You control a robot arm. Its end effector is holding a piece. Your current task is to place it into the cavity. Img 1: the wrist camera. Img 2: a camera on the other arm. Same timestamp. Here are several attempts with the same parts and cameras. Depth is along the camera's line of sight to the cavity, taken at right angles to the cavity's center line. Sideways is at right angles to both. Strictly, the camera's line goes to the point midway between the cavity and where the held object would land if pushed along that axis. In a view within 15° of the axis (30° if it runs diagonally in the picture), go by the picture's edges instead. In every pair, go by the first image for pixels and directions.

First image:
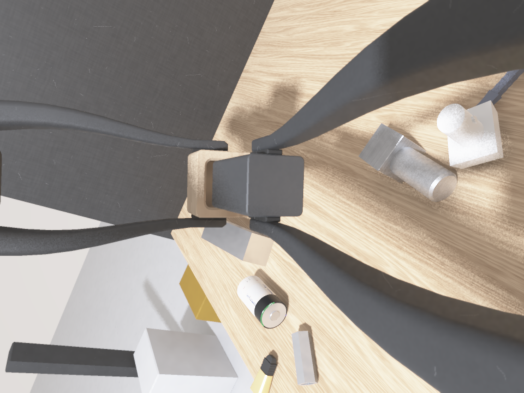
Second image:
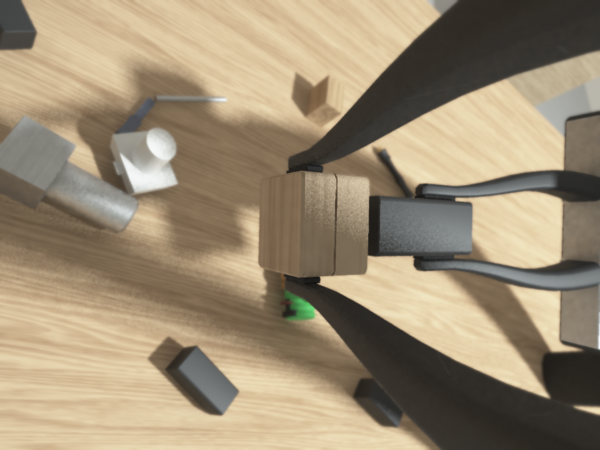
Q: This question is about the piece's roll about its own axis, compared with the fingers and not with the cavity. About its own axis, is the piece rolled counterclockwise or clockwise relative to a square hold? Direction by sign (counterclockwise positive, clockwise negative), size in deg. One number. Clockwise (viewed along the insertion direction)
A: 0
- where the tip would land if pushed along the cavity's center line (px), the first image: (229, 184)

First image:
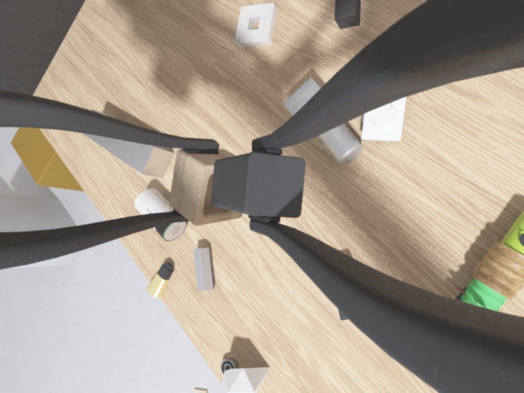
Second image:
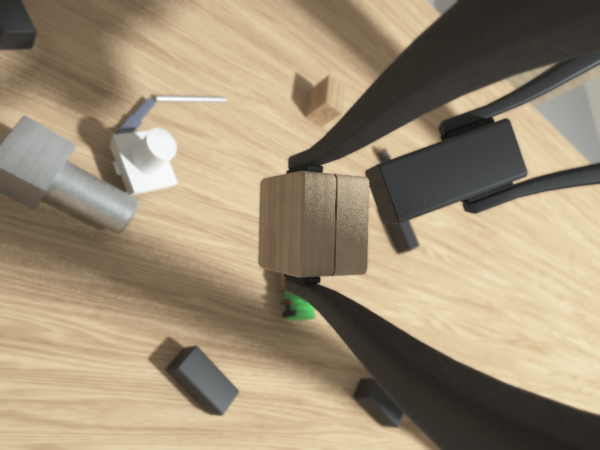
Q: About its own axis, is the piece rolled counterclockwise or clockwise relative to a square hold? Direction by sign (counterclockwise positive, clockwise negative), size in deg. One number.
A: -4
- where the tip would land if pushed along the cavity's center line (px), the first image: (218, 175)

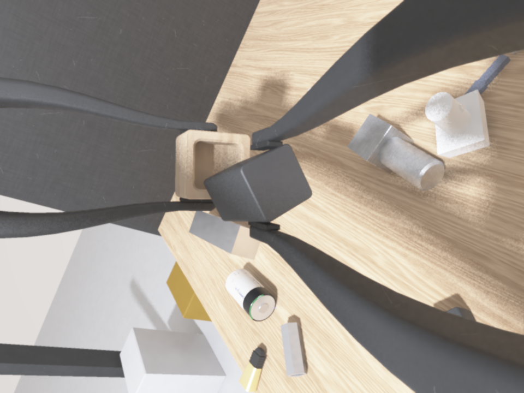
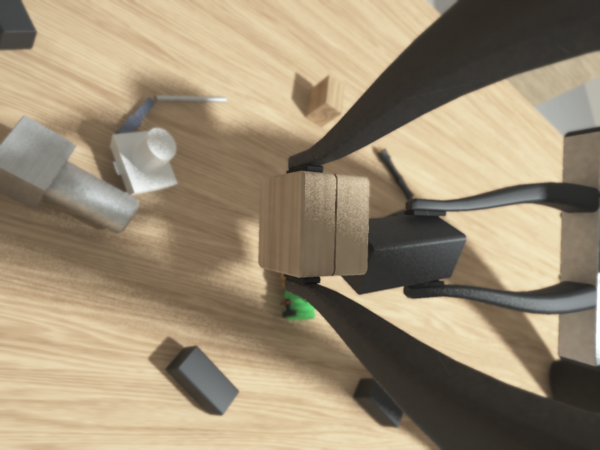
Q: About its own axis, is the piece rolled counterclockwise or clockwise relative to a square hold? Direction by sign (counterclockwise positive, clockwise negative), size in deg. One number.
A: 28
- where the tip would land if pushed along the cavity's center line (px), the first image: (227, 191)

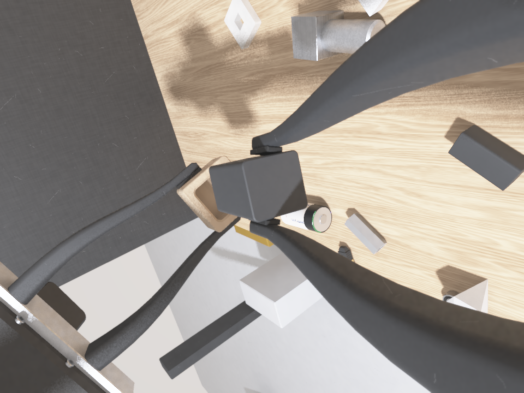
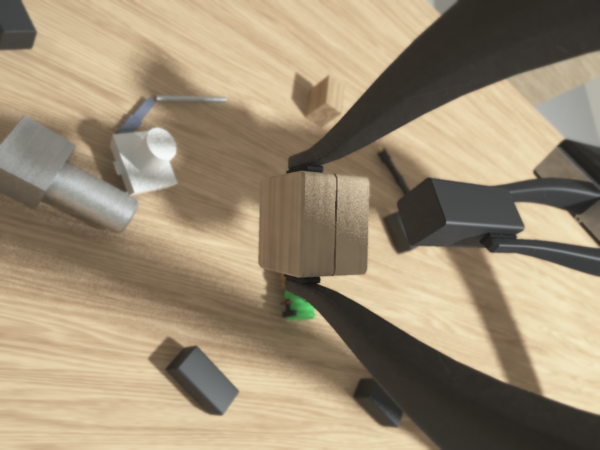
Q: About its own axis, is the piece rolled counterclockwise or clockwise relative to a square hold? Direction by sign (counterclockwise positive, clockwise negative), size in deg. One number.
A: 15
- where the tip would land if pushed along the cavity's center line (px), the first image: (215, 185)

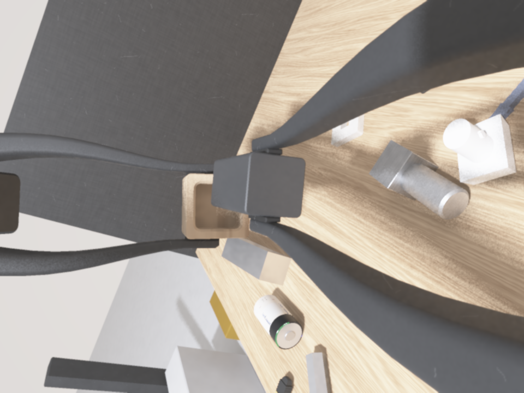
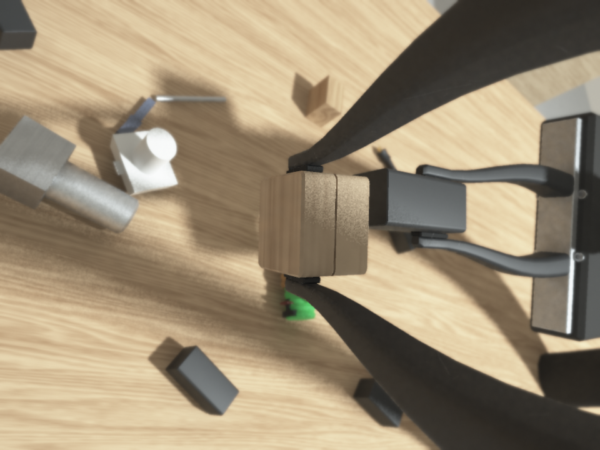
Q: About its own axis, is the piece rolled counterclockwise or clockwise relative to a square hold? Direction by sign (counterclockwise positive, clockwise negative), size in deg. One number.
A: -4
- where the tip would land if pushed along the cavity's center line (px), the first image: (228, 185)
